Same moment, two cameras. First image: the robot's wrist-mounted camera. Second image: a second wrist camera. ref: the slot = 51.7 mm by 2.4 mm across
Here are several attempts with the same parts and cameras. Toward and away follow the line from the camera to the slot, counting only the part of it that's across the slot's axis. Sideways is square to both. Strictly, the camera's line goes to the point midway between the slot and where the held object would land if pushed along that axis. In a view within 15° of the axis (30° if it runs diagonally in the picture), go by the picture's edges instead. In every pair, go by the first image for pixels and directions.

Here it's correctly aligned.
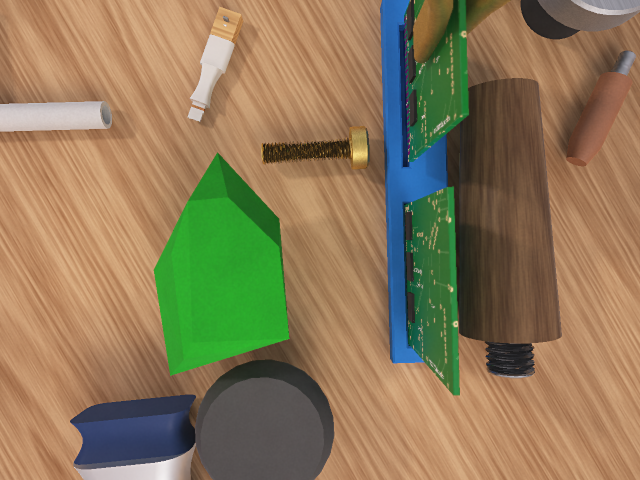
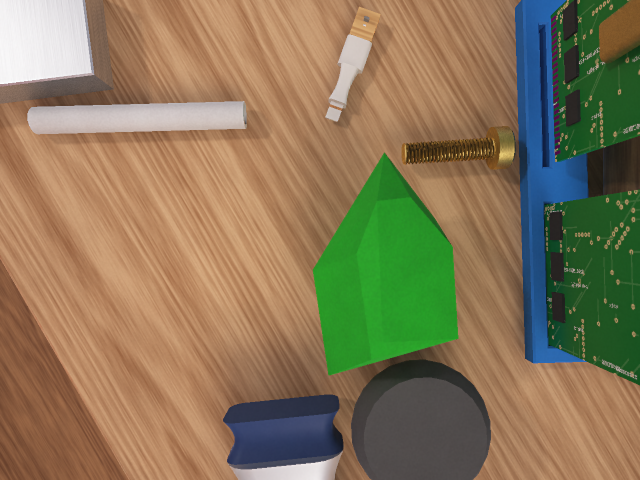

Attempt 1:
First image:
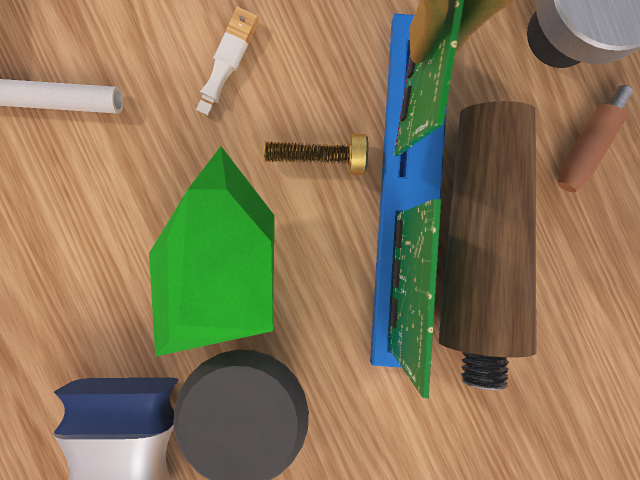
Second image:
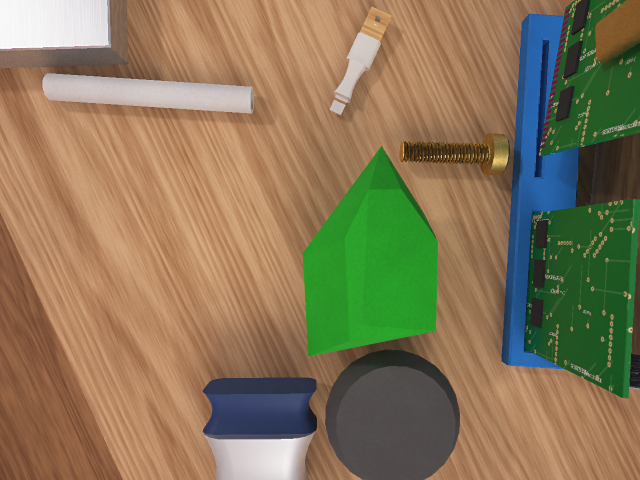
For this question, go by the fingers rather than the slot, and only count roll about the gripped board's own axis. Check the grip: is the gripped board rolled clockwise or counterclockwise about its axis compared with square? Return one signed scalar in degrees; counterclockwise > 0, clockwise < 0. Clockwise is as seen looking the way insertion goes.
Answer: -10.3

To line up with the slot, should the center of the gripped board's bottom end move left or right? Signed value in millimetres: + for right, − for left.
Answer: +4.5

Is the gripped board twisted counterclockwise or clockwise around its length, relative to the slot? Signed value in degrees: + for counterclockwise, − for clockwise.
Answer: -5.0

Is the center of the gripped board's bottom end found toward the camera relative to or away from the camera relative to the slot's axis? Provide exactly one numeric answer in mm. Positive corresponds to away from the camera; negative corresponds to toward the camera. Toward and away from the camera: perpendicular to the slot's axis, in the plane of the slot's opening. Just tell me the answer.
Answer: +3.2
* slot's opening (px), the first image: (407, 107)
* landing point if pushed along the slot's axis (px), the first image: (401, 94)
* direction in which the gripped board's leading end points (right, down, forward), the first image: [0.00, -0.06, 1.00]
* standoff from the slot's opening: 12.7 mm

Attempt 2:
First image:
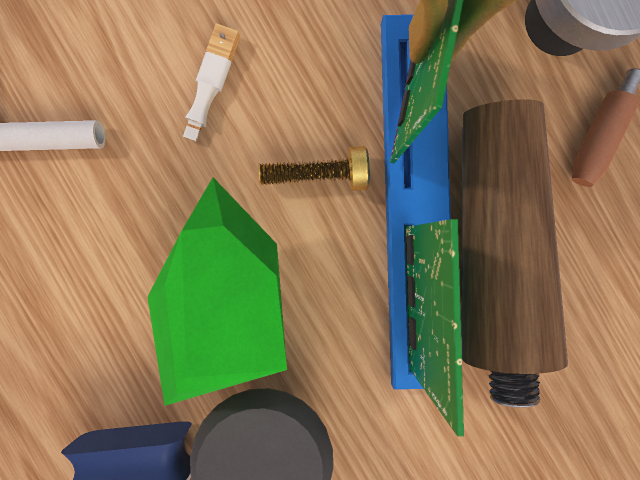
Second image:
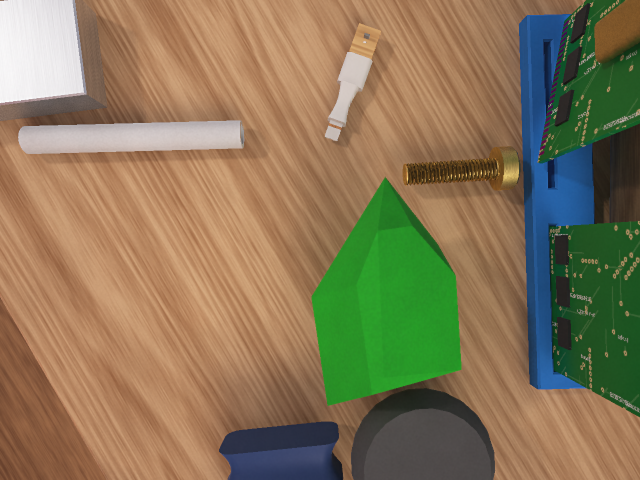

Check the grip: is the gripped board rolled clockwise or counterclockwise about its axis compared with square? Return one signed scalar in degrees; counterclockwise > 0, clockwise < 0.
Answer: -13.3

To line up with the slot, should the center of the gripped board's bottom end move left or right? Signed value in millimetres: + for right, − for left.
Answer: +0.3

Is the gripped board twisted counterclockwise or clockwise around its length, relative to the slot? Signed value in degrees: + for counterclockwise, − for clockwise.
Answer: -13.3

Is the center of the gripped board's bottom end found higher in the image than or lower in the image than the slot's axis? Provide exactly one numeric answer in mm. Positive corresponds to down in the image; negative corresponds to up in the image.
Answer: -7.0
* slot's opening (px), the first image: (405, 114)
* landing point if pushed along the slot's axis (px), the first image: (405, 94)
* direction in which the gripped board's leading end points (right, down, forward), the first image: [-0.01, 0.04, 1.00]
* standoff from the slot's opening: 2.5 mm

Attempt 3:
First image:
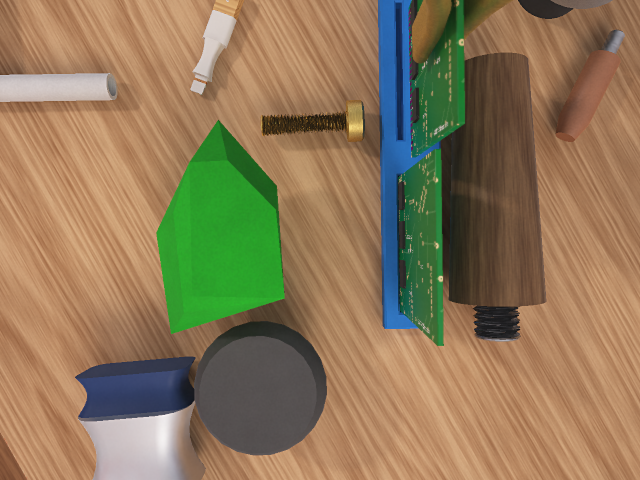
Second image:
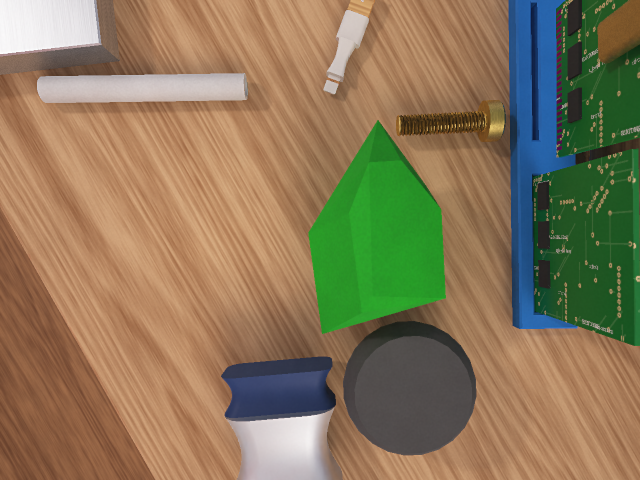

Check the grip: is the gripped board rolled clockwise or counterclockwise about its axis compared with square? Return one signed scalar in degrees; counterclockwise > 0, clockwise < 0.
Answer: 0.0

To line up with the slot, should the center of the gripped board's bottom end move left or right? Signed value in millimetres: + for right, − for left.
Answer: -6.1

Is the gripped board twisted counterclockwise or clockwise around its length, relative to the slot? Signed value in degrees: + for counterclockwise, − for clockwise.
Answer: +0.7

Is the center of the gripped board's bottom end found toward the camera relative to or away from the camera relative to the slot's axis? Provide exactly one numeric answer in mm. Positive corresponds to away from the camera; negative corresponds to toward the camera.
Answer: -7.2
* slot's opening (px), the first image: (399, 70)
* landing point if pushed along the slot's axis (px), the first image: (405, 95)
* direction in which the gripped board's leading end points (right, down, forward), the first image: [0.02, -0.05, 1.00]
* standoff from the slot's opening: 12.9 mm

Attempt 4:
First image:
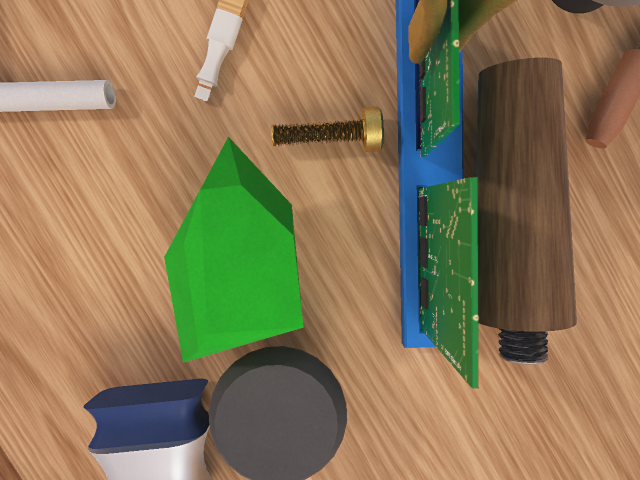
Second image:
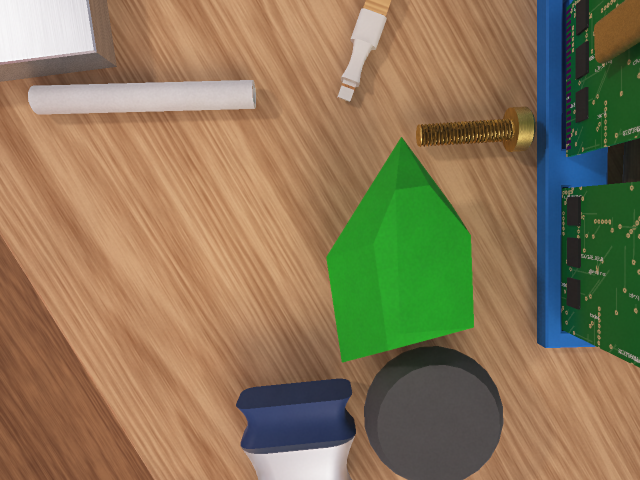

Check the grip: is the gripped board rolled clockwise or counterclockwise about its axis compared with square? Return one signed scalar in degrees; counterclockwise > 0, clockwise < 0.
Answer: 0.0

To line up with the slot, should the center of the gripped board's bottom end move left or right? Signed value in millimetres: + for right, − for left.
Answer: -0.4

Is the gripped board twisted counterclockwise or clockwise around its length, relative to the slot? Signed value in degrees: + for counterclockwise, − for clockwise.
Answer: 0.0

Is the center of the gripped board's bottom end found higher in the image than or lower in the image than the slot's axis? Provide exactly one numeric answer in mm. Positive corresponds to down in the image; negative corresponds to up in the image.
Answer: +3.3
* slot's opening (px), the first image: (420, 73)
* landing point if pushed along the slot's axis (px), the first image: (421, 83)
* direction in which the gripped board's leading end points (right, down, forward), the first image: [0.10, -0.06, 0.99]
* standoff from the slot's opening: 0.4 mm
